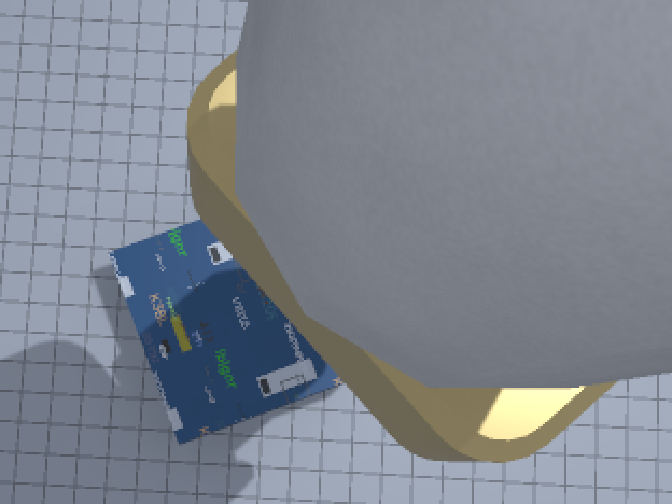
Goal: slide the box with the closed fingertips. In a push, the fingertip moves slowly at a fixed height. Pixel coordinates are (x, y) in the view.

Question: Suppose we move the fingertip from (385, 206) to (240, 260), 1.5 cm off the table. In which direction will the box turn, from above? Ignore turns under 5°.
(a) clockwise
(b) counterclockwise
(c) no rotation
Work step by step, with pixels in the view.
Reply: In the view, it goes mostly left.
The center of mass is at (227, 319).
The push's line passes above the center of mass.
Pushing left, above the center of mass, turns it counterclockwise.
Answer: b
